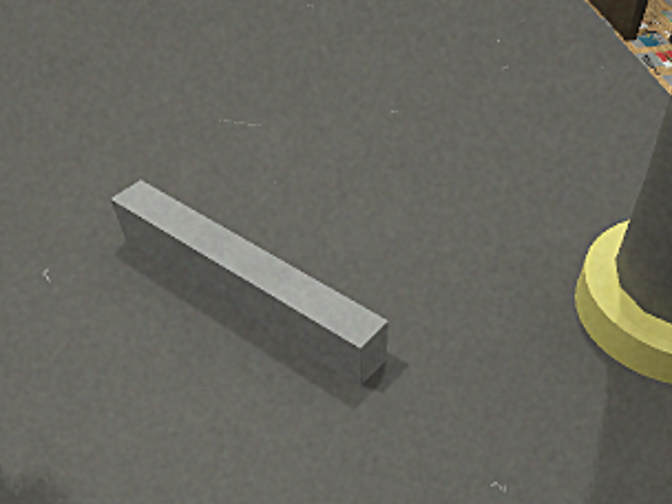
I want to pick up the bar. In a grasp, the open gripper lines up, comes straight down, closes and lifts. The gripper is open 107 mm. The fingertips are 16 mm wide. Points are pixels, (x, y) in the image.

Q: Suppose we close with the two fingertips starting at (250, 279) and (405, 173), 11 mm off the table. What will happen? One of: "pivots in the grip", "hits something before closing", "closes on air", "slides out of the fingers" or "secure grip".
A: hits something before closing
